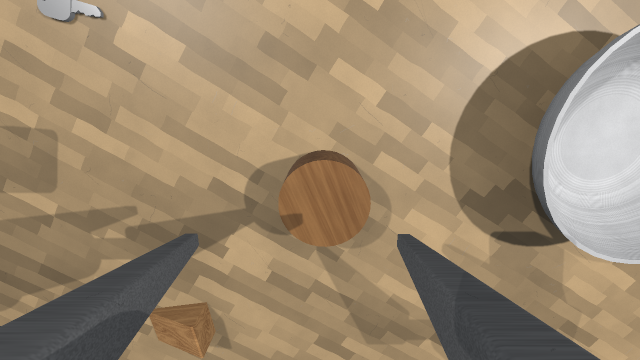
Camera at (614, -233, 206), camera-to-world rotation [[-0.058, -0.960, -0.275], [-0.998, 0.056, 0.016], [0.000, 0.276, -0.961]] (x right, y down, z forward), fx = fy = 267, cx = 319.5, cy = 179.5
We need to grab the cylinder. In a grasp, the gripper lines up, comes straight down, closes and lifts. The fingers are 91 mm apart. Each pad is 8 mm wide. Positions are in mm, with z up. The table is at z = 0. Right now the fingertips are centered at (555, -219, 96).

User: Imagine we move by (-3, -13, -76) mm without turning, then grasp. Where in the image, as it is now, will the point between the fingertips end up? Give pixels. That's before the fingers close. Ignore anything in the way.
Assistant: (324, 192)

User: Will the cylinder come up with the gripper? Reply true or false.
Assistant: true
